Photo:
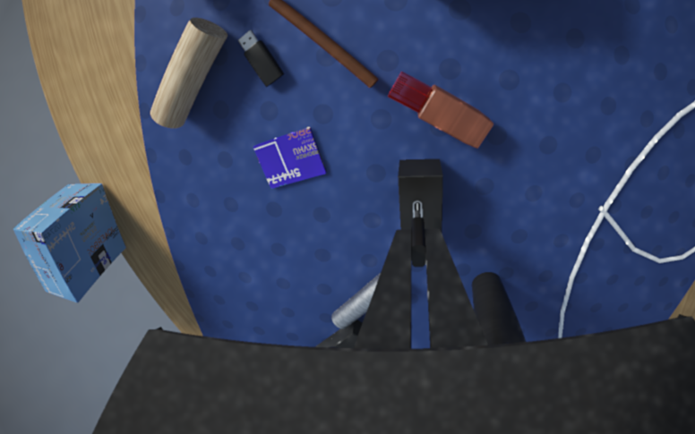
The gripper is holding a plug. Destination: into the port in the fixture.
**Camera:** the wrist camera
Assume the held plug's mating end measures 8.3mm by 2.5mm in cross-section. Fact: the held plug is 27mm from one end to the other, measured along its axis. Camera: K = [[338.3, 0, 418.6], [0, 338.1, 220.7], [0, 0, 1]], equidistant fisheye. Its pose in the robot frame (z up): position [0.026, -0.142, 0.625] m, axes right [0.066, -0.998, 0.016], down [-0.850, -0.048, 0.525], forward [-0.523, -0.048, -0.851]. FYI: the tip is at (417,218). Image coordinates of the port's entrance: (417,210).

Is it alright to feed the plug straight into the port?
Yes. It's lined up and straight, so guide it straight in.
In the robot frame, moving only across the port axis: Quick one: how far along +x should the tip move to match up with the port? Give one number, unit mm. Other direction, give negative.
0.0
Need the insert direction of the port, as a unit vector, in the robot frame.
[0.00, 0.00, -1.00]
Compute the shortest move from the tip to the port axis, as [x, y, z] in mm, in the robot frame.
[0.0, 0.0, 0.0]
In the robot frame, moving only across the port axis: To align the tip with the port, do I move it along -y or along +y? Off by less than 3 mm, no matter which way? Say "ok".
ok
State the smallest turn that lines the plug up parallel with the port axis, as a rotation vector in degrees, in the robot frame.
[0, 0, 0]
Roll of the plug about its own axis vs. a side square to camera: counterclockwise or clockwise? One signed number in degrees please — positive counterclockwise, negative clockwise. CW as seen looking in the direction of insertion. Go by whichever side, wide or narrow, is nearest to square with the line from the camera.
0
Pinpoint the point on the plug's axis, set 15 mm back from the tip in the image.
(418,238)
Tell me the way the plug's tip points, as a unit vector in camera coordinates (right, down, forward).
[-0.02, -0.53, 0.85]
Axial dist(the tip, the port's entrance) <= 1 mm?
no
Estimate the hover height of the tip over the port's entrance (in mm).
6.4
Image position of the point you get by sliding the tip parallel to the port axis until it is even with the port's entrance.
(417,210)
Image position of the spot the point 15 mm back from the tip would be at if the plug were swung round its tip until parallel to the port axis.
(418,238)
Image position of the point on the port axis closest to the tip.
(417,218)
